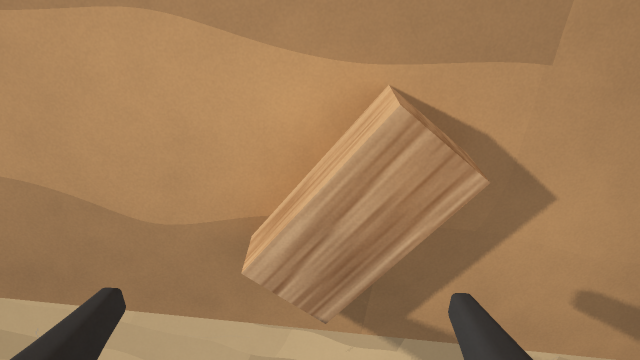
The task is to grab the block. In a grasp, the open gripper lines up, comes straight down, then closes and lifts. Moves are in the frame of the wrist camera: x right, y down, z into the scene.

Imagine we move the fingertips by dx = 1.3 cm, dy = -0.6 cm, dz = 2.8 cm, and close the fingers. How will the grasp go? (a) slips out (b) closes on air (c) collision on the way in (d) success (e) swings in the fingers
d

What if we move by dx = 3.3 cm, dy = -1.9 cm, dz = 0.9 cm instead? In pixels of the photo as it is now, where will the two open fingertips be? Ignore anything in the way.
(261, 219) and (560, 223)
